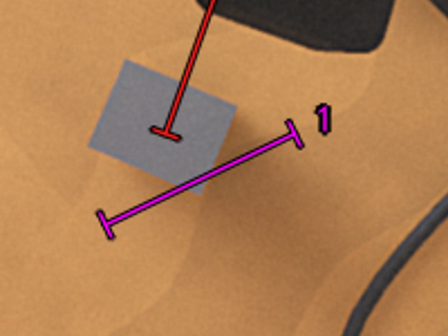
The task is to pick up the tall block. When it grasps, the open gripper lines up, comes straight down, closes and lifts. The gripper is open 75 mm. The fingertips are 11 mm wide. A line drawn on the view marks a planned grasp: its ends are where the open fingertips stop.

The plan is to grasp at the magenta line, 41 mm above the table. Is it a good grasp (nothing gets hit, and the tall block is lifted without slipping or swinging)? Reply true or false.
false
